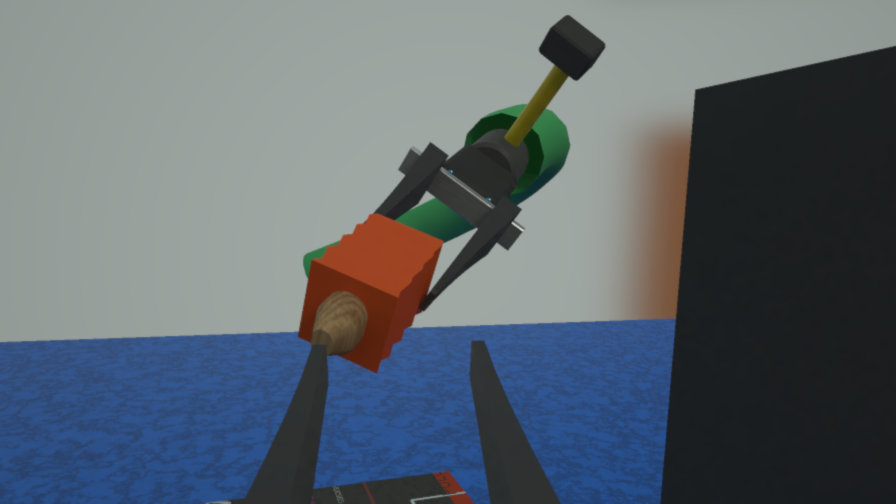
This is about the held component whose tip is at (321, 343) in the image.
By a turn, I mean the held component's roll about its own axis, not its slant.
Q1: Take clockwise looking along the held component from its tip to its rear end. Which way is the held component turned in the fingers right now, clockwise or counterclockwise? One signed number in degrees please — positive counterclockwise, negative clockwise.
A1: 16
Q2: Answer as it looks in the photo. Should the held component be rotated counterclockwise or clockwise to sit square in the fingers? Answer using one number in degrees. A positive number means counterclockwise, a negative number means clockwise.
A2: -16
